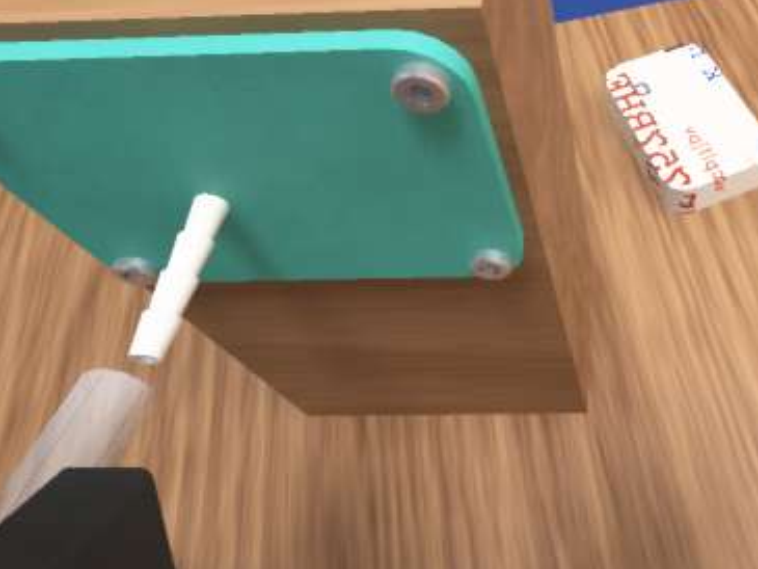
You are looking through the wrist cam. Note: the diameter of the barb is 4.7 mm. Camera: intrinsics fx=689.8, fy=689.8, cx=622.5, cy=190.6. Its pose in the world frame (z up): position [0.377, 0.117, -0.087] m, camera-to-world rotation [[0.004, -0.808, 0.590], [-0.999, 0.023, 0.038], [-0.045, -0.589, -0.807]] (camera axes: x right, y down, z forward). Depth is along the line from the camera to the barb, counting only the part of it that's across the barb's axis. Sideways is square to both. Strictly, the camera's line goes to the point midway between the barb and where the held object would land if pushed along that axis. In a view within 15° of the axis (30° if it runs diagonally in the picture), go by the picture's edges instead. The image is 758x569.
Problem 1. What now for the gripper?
Tilt the grasped hose's back end 8 deg right and 7 deg to the far side, pivoting on its leading end. Move the grasped hose 0.12 cm right and 0.10 cm to the near side. Then push it straight on.
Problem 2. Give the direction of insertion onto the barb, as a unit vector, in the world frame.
[1.00, 0.00, 0.00]
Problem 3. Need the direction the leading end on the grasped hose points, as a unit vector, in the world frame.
[0.98, -0.04, -0.18]
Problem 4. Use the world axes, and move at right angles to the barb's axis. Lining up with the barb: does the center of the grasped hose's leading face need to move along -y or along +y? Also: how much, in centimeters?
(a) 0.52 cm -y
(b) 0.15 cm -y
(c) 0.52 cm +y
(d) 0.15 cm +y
b
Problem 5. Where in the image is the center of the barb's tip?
[144, 359]
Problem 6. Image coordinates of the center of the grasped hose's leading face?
[121, 386]
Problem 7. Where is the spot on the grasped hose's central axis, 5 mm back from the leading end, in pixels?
[97, 423]
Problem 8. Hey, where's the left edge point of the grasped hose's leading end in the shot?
[83, 374]
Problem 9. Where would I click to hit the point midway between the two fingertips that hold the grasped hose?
[38, 532]
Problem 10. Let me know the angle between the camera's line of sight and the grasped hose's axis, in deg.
67 deg
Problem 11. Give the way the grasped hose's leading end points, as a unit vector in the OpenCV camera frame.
[0.05, -0.69, 0.72]
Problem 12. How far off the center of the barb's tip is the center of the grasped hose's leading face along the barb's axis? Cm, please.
0.35 cm
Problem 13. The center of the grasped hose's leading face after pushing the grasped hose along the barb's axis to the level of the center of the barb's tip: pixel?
[133, 359]
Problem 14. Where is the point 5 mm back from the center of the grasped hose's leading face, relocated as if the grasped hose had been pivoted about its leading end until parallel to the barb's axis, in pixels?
[103, 426]
